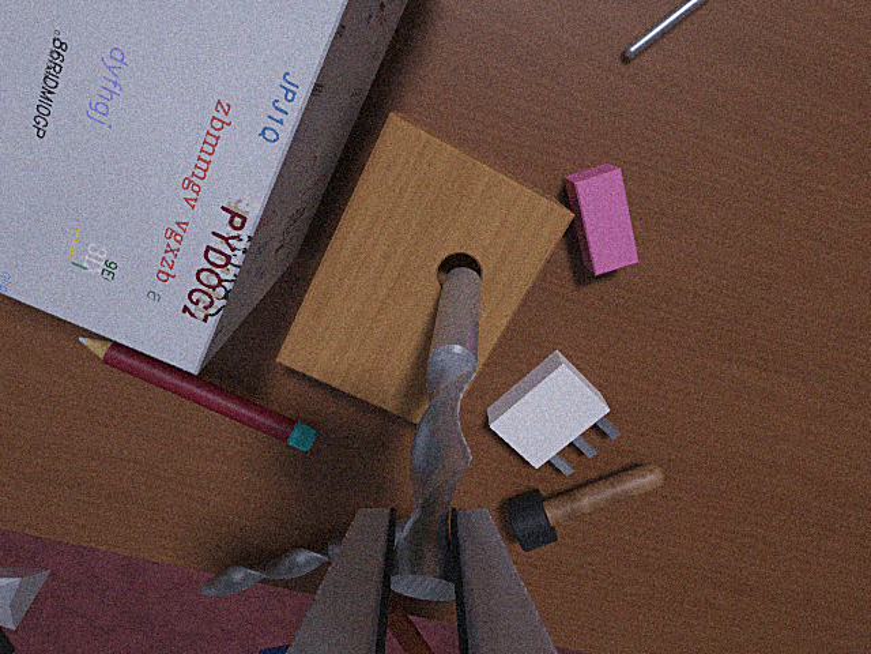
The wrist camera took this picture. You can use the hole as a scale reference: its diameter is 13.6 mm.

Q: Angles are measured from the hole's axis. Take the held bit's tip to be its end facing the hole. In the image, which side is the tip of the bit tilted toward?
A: Right
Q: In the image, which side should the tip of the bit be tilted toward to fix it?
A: Left
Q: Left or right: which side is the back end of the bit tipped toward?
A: Left
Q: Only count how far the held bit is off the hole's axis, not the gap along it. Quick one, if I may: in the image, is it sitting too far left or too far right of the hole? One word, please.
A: right
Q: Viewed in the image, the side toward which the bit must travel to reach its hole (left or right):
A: Left
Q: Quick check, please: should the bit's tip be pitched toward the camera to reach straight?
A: No
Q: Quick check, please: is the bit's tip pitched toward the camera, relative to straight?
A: Yes
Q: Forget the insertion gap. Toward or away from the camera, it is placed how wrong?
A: Too far away from the camera
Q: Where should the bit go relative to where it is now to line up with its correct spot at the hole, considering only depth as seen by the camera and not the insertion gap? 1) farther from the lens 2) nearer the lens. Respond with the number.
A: 2
